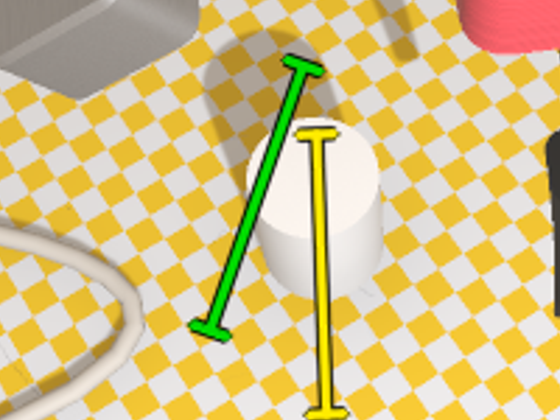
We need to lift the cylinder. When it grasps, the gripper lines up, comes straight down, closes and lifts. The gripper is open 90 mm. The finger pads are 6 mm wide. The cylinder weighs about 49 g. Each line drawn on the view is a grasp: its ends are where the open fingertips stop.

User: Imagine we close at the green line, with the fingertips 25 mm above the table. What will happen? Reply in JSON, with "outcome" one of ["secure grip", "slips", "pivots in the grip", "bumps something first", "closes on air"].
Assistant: {"outcome": "slips"}
